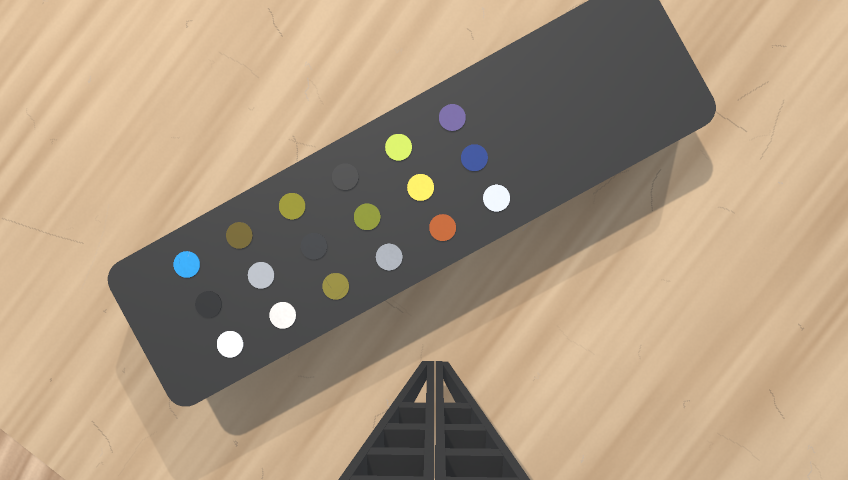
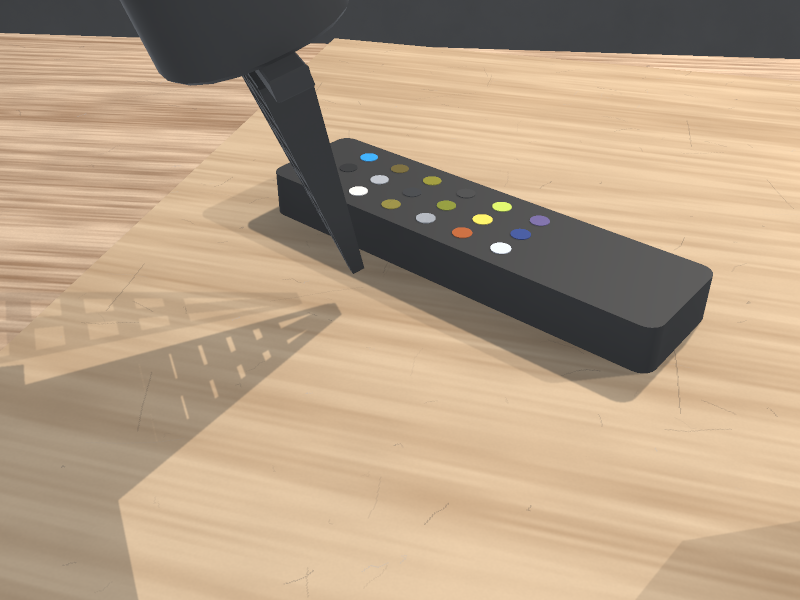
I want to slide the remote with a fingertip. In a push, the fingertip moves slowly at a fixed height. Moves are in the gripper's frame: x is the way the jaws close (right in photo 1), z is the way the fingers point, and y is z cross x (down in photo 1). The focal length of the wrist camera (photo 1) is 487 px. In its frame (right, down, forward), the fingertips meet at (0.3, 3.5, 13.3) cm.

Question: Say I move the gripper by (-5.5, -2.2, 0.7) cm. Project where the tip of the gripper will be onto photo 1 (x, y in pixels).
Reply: (237, 283)

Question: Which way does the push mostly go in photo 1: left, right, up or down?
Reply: left

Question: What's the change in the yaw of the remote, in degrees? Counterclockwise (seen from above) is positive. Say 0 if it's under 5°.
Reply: -16
